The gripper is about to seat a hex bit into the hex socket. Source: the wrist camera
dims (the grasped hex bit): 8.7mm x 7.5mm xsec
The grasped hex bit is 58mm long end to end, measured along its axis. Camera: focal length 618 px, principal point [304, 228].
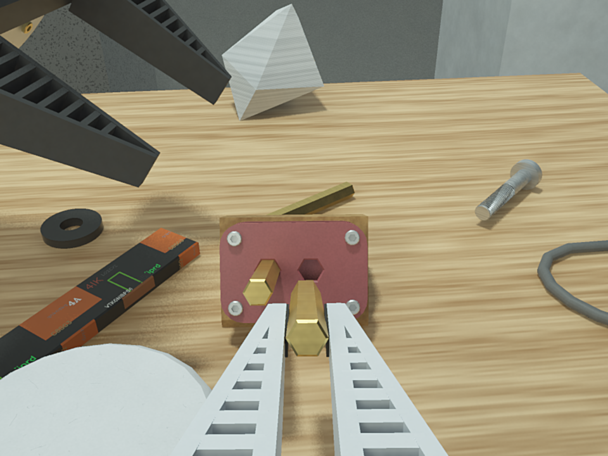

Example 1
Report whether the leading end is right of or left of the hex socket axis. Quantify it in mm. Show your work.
Leading end at [305, 292], hex socket at [310, 270]
Gap along the axis ≈ 39.8 mm
Pushed straight in, it lands at [305, 274]
Its miss has a component of 5.1 px left
Scale that way ≈ 2.79 px/mm
Offset = 5.1 / 2.79 = 1.8 mm
So: Left, 1.8 mm

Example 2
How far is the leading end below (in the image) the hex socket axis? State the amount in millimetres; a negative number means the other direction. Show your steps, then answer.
Leading end at [305, 292], hex socket at [310, 270]
Gap along the axis ≈ 39.8 mm
Pushed straight in, it lands at [305, 274]
Its miss has a component of 4.1 px down in the image
Scale that way ≈ 2.77 px/mm
Offset = 4.1 / 2.77 = 1.5 mm
So: 1.5

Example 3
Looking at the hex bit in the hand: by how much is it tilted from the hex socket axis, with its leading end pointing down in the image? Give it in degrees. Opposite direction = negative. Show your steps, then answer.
Leading end at [305, 292]
50 mm back along its center line: [307, 329]
If it were straight, that would be at [306, 331]
The difference has a component of 1.4 px up in the image
At about 4.61 px/mm, that's 1.4 / 4.61 = 0.3 mm
Its back end leans asin(0.3 / 50) = 0° that way
So: 0

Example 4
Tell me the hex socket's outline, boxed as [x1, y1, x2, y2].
[299, 259, 322, 281]

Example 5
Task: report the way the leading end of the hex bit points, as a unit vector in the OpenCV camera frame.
[0.00, -0.05, 1.00]

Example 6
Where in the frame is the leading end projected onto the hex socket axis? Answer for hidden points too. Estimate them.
[312, 287]

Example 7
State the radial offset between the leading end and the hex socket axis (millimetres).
2.3 mm
